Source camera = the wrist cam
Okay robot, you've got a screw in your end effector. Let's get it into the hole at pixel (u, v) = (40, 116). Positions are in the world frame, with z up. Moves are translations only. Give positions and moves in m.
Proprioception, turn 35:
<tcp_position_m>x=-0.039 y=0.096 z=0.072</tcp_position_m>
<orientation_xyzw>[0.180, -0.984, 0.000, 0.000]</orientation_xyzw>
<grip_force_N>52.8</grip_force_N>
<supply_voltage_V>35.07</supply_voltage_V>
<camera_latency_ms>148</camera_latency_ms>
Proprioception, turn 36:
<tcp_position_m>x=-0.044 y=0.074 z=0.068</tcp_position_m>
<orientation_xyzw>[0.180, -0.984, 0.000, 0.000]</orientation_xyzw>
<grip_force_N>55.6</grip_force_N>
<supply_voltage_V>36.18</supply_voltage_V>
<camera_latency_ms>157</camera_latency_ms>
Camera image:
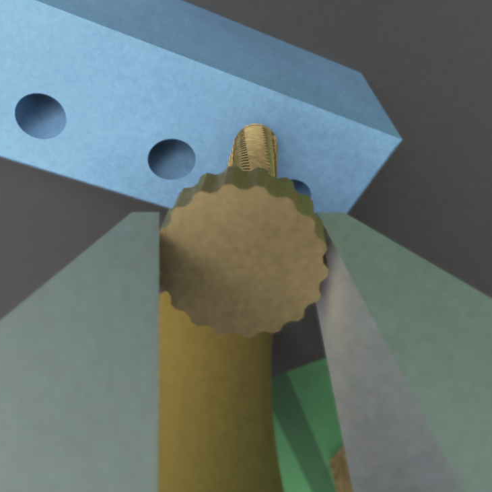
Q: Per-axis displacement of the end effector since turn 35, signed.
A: x=-0.005 y=-0.022 z=-0.004
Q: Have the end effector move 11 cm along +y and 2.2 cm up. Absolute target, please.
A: x=-0.044 y=0.184 z=0.090
